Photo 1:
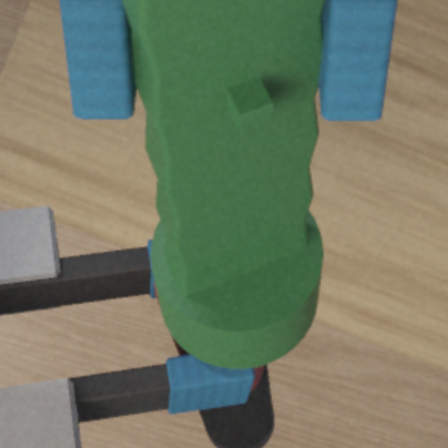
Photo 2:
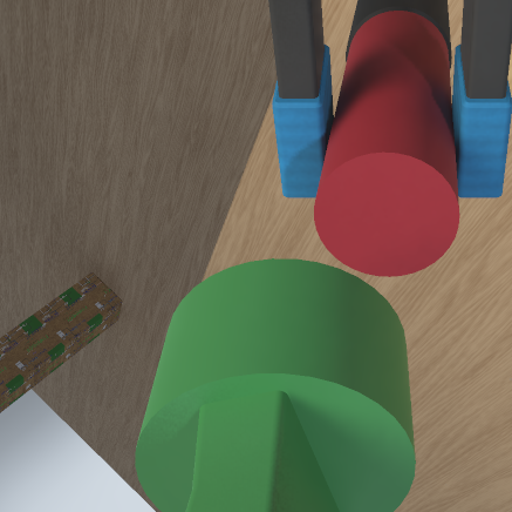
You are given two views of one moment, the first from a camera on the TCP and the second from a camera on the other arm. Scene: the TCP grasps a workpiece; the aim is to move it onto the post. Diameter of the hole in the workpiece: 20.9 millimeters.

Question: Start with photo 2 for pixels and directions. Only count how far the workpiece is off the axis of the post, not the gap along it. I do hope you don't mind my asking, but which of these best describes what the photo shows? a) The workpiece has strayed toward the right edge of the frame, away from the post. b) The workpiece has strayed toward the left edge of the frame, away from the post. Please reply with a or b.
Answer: b
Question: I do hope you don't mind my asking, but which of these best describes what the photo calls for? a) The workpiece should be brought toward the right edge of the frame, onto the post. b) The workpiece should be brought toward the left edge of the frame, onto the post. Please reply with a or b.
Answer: a
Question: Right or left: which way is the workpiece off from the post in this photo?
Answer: It's off to the left.
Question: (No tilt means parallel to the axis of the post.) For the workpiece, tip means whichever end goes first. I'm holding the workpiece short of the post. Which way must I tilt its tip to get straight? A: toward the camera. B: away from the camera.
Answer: B
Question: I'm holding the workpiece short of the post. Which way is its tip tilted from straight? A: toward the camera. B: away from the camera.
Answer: A
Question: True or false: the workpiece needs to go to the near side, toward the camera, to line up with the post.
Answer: True
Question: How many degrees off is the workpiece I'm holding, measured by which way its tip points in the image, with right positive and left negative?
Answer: -5°
